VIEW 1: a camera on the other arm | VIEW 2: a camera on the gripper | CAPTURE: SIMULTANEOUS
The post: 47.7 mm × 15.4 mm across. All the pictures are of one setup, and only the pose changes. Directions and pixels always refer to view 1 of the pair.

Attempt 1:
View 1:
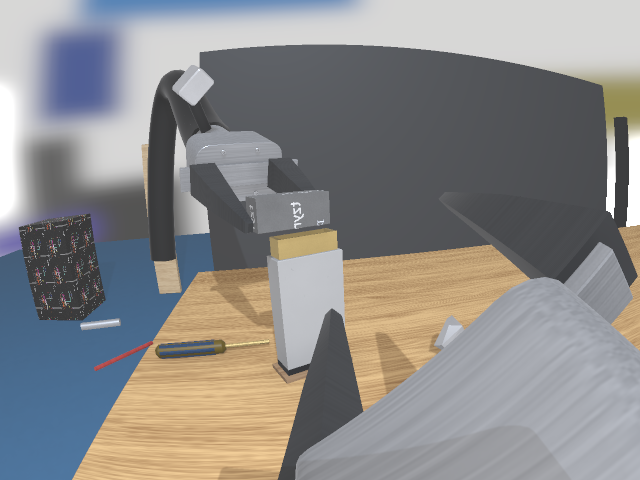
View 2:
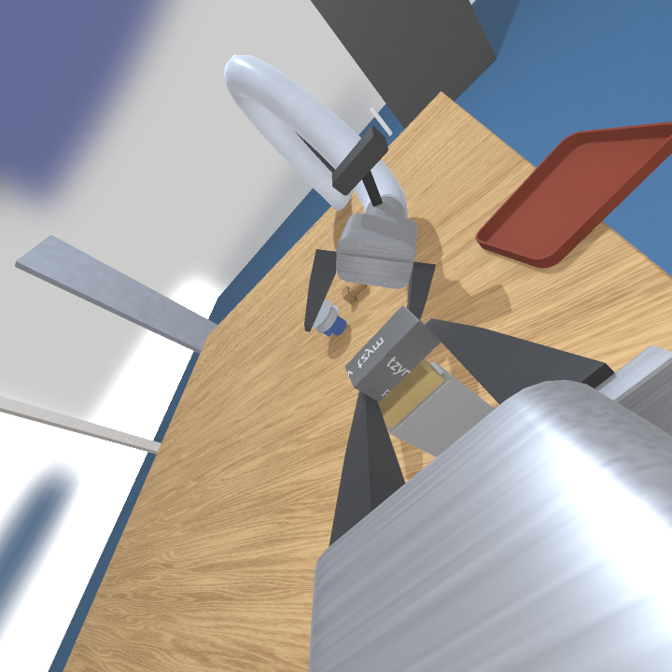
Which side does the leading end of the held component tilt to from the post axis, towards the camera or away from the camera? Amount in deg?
1° away
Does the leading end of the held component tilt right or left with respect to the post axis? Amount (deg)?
1° left
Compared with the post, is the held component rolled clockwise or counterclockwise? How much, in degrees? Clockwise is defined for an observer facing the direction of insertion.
0°
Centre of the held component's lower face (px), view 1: [289, 226]

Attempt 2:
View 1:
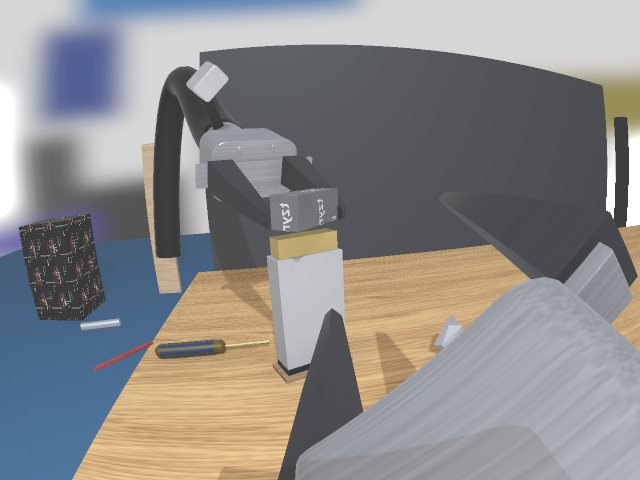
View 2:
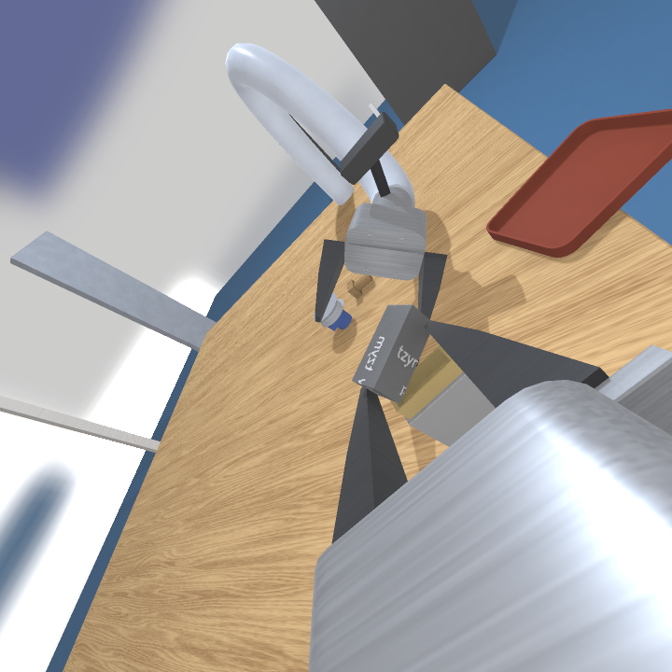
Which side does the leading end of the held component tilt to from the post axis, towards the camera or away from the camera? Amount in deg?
0°
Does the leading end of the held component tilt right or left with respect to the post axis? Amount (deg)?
1° left
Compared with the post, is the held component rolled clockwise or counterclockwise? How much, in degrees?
30° counterclockwise
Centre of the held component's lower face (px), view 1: [307, 224]

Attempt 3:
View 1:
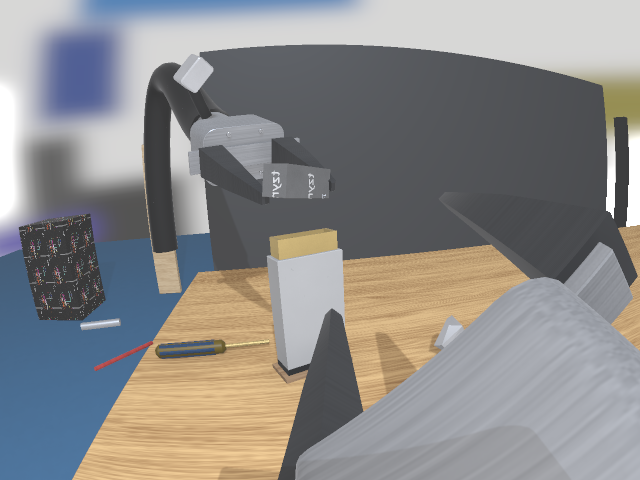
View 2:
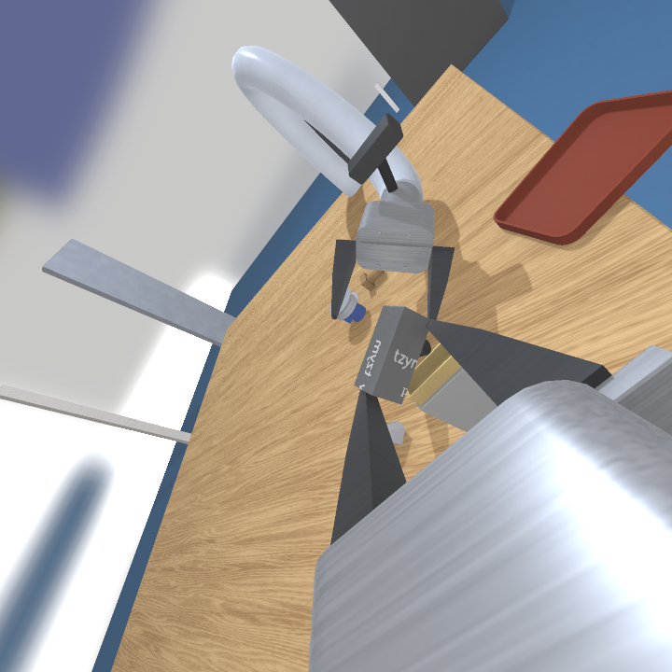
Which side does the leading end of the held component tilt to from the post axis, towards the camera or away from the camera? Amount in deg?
3° towards
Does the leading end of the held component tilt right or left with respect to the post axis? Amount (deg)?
6° left
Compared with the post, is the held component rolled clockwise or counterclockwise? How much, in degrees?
27° counterclockwise
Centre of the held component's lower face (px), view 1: [297, 197]

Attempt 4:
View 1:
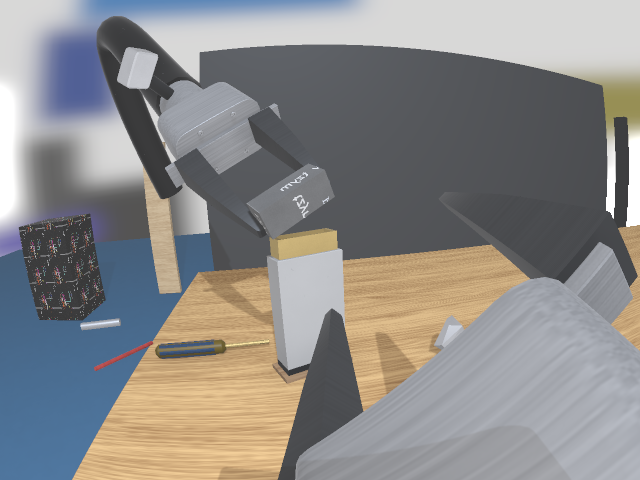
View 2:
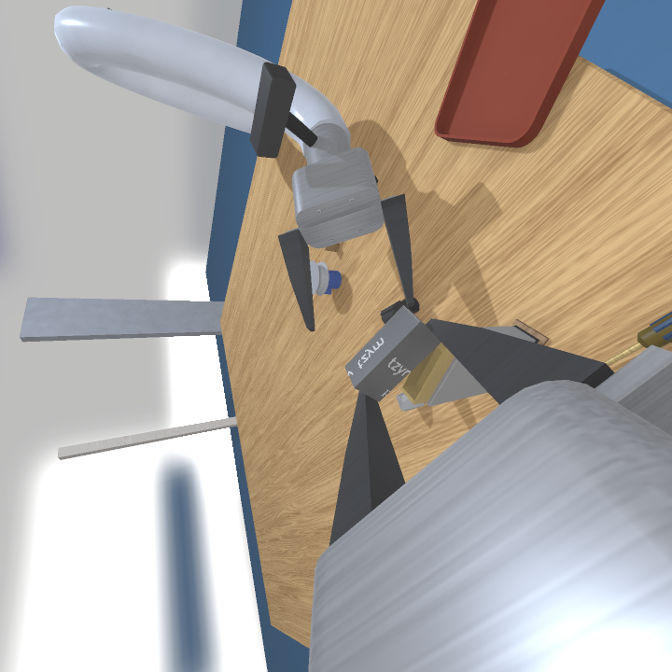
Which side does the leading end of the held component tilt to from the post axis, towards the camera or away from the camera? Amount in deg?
26° away
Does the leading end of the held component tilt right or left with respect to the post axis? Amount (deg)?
17° right
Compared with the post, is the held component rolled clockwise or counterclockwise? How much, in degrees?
0°
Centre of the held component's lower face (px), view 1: [297, 212]
